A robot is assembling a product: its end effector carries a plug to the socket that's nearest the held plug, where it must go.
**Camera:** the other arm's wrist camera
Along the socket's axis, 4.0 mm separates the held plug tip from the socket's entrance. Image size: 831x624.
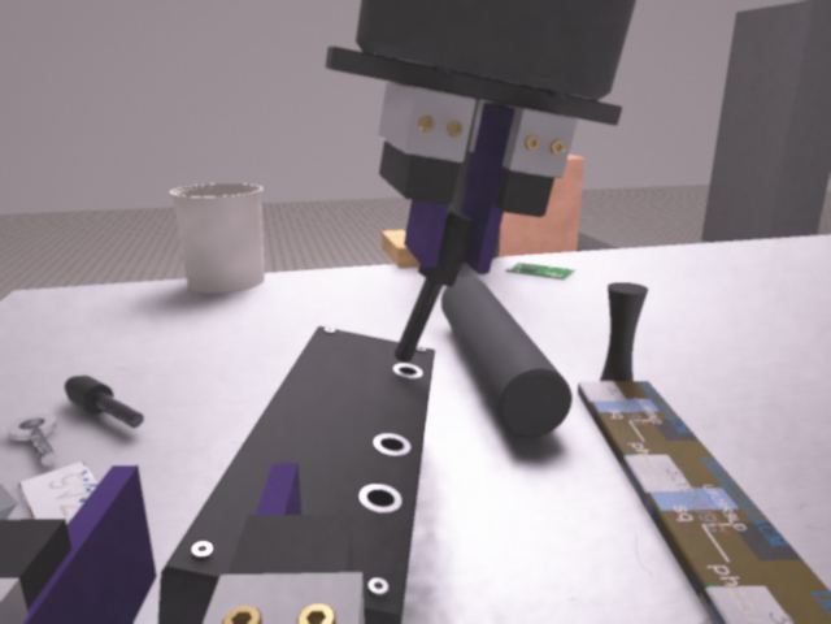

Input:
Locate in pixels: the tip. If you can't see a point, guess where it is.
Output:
(401, 359)
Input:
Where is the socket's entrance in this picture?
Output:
(407, 370)
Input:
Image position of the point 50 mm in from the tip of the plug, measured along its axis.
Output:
(459, 220)
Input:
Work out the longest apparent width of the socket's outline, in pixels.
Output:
20 px
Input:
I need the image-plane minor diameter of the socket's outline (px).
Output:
9 px
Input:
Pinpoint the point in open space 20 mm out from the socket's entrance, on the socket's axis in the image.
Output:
(418, 316)
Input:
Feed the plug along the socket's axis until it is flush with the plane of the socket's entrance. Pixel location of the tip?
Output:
(399, 370)
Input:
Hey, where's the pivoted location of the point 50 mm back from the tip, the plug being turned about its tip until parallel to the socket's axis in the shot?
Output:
(430, 213)
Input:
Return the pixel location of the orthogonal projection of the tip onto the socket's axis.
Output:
(410, 360)
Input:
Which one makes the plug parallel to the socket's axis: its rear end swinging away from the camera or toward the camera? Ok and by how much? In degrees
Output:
toward, 5°
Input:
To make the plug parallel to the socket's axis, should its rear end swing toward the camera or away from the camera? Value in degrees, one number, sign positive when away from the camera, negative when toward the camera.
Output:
-5
